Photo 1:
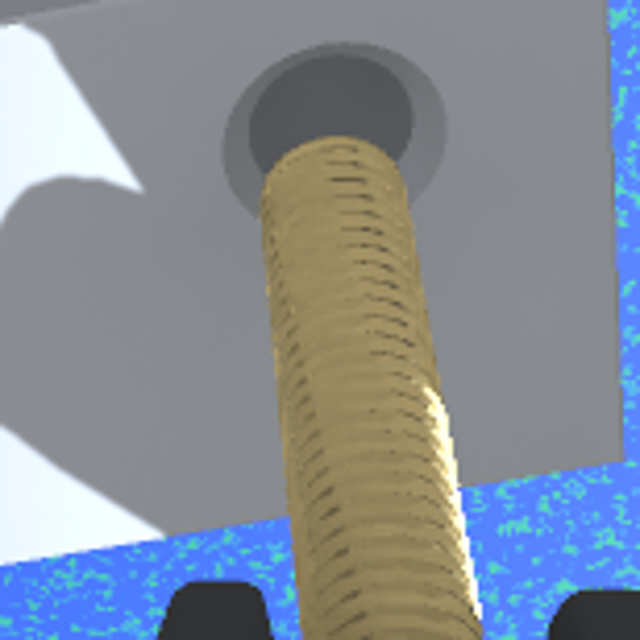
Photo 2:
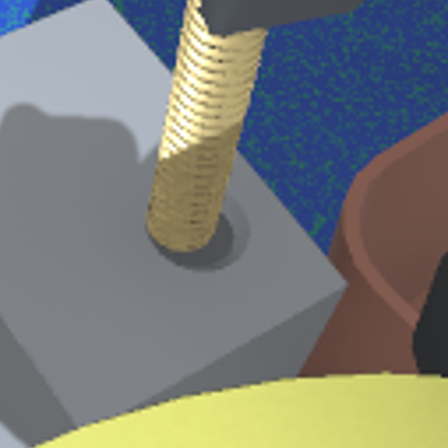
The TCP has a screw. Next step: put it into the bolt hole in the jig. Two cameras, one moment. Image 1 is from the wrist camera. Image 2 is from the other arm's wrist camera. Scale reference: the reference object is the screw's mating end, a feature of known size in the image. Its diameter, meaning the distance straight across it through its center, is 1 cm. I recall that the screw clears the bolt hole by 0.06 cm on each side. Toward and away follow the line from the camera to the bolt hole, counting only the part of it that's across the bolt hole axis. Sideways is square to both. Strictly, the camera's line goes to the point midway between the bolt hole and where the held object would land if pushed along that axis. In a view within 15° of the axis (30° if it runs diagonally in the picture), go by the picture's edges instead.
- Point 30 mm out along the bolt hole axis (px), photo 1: (402, 404)
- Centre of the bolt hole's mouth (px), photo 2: (198, 225)
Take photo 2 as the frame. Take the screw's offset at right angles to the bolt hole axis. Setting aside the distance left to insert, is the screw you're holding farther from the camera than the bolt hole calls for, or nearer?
Nearer
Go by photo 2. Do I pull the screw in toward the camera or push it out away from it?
Push it out away from the camera, 1.9 mm.
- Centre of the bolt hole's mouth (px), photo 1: (334, 142)
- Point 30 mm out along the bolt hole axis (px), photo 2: (241, 93)
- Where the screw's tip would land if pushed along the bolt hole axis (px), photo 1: (328, 182)
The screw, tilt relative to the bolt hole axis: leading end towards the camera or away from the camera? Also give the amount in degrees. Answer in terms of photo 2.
Towards, 3°
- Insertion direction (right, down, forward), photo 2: [-0.03, 0.51, 0.86]
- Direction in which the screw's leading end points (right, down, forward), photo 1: [0.04, -0.67, 0.74]
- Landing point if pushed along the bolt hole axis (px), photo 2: (178, 231)
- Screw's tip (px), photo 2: (180, 224)
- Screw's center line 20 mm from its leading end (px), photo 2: (201, 132)
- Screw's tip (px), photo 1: (331, 195)
